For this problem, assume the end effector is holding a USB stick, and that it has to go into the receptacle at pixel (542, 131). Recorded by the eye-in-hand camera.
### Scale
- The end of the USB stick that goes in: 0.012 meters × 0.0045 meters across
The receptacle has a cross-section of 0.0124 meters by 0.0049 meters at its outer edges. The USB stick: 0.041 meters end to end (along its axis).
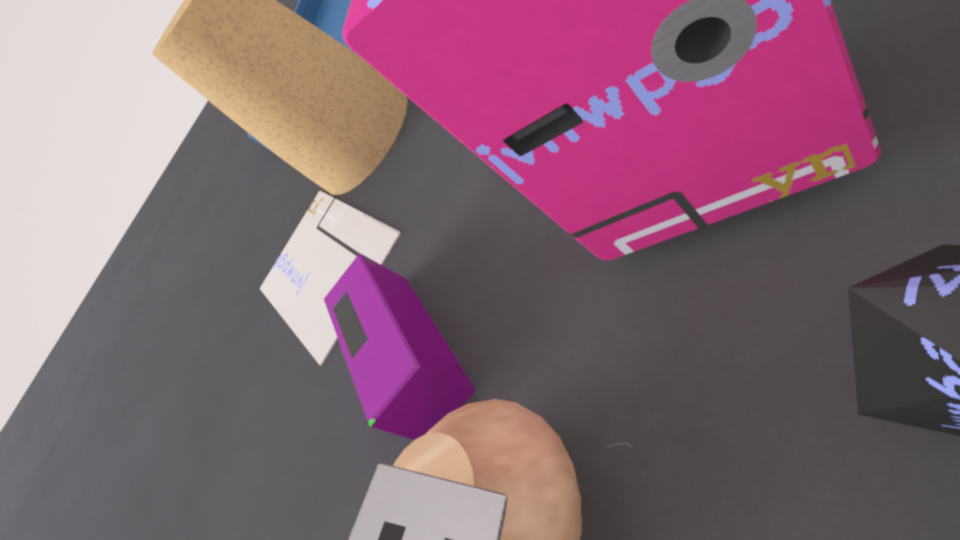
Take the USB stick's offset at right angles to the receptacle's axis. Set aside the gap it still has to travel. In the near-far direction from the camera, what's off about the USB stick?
It's too near the camera.
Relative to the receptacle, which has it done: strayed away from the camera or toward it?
toward
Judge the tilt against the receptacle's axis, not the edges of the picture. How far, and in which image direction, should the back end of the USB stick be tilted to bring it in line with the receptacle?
11° to the right
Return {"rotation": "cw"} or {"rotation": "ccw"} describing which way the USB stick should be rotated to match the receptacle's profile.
{"rotation": "ccw"}
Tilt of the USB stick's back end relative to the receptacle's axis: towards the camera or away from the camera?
Towards
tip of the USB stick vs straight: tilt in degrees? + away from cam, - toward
+13°
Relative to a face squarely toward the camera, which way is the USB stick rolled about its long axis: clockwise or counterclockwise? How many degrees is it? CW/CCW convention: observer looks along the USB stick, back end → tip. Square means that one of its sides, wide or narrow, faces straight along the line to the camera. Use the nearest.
9 degrees counterclockwise
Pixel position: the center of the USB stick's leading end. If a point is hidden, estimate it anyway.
(443, 487)
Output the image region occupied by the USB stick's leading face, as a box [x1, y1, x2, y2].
[378, 460, 508, 513]
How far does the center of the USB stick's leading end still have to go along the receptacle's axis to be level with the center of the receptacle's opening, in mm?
54 mm
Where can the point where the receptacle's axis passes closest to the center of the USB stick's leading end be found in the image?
(549, 505)
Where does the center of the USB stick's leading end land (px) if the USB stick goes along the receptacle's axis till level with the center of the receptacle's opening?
(474, 89)
